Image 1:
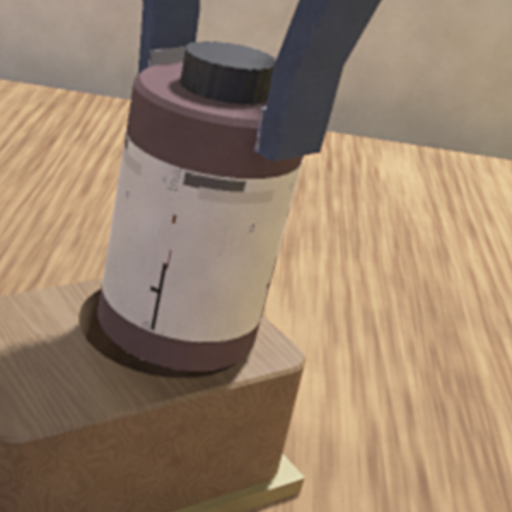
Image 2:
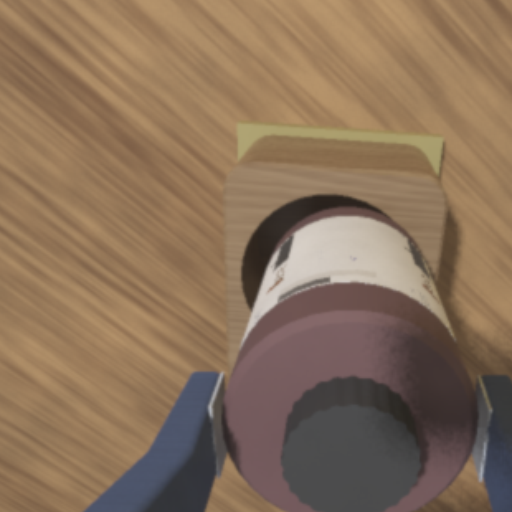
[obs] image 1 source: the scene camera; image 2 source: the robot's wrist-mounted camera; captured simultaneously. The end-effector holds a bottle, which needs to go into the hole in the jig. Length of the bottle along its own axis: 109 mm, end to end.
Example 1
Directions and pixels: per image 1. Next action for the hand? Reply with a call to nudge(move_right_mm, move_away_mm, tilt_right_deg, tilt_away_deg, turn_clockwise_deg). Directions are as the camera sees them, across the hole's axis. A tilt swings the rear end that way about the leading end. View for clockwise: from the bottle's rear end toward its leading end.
nudge(-4.4, 5.6, -2, -1, 0)
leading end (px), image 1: (175, 325)
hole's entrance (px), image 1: (164, 323)
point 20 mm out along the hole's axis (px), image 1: (170, 281)
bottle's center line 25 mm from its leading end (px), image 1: (187, 270)
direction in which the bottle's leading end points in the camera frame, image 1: [-0.12, 0.88, 0.45]
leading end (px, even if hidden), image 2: (347, 284)
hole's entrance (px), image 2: (329, 280)
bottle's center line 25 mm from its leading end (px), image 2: (347, 310)
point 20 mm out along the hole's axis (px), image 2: (327, 302)
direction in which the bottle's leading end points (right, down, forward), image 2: [-0.01, -0.41, 0.91]
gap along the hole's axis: 3.8 mm
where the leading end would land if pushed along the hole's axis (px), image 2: (347, 280)
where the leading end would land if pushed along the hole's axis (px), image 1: (174, 333)
